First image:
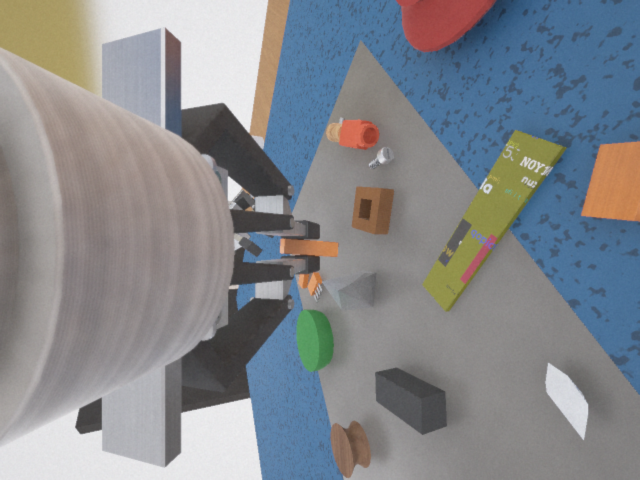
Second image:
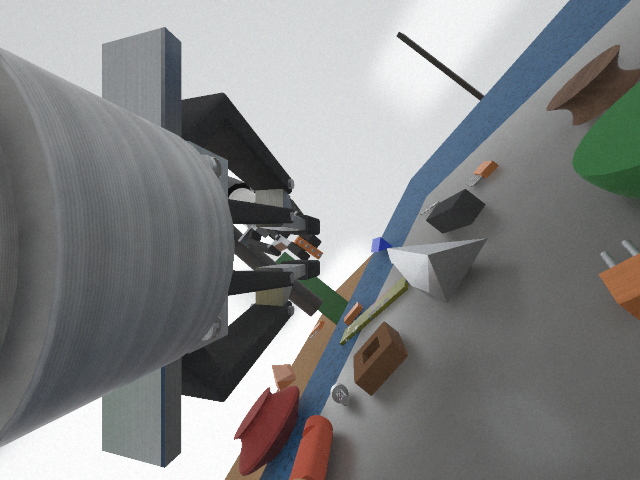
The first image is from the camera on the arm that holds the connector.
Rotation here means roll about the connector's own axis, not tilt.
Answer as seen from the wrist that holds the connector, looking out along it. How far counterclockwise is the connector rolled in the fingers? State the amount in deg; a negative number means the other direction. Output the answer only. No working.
-4

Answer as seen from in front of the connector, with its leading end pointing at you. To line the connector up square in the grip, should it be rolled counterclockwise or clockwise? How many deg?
clockwise, 4°
